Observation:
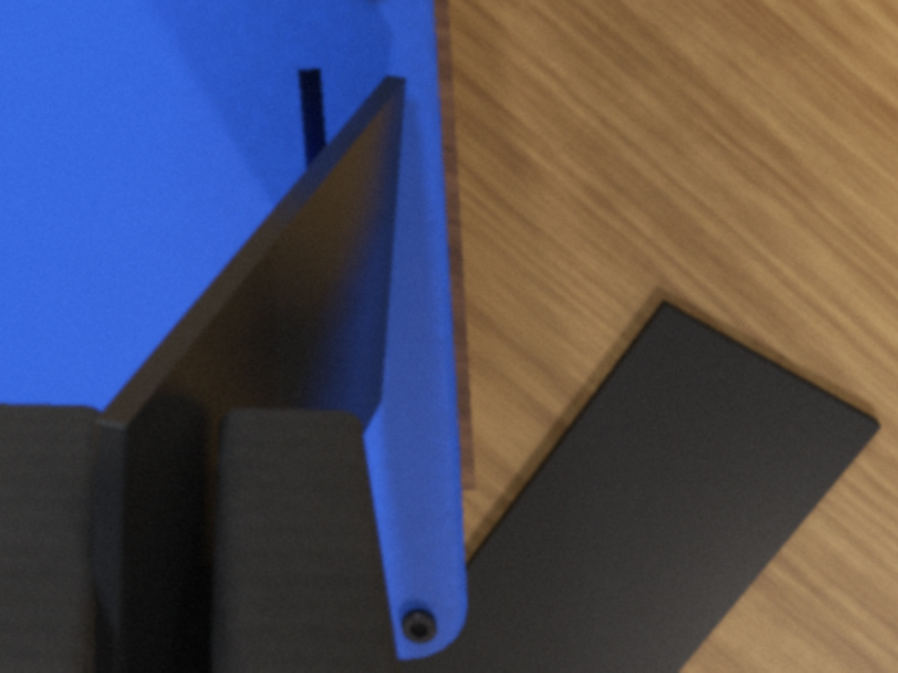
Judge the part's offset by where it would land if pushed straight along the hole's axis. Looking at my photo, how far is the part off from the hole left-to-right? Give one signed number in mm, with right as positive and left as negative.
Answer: +7 mm
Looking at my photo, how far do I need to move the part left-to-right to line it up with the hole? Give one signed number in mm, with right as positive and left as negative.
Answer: -7 mm
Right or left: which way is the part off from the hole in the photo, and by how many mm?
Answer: Right, 7 mm
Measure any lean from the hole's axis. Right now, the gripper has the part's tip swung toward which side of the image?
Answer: Right
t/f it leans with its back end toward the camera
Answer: true
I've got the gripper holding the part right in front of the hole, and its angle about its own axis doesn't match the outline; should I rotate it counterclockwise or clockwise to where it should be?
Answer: Rotate it 7° counterclockwise.
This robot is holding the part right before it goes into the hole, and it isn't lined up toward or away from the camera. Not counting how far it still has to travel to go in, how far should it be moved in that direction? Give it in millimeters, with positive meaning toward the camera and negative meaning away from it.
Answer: -1 mm
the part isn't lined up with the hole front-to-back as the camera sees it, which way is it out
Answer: forward, toward the camera
